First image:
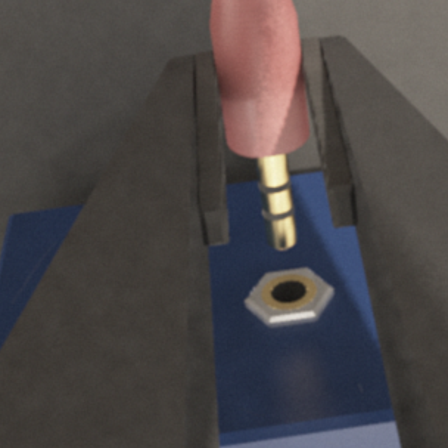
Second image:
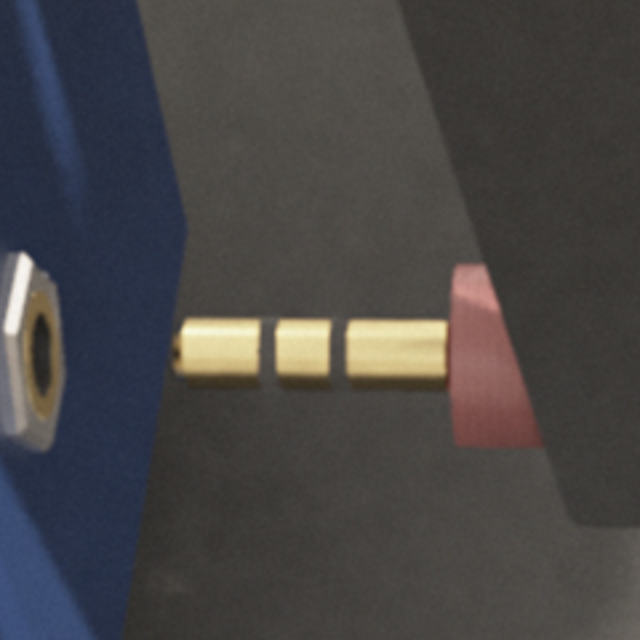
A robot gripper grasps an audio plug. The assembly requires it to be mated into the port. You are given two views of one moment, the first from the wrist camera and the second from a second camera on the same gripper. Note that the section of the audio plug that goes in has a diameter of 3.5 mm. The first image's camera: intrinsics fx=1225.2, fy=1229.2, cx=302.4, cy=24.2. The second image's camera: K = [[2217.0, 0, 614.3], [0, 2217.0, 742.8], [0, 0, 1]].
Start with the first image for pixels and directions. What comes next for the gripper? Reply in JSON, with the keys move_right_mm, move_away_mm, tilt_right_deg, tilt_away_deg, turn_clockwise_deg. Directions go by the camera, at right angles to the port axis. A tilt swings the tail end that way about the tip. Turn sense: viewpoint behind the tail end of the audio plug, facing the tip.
{"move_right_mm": 0.0, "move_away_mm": 0.2, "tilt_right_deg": 0, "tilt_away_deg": 0, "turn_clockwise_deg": 0}
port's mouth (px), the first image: (288, 291)
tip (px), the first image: (282, 243)
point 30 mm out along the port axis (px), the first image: (258, 59)
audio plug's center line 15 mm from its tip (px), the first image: (267, 127)
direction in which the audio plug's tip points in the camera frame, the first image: [0.10, 0.90, 0.43]
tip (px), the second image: (179, 353)
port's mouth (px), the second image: (41, 354)
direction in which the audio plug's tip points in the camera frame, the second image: [-1.00, -0.01, 0.01]
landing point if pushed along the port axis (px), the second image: (40, 351)
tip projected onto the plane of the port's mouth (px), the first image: (289, 293)
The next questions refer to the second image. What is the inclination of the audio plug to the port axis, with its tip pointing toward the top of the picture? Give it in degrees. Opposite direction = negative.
0
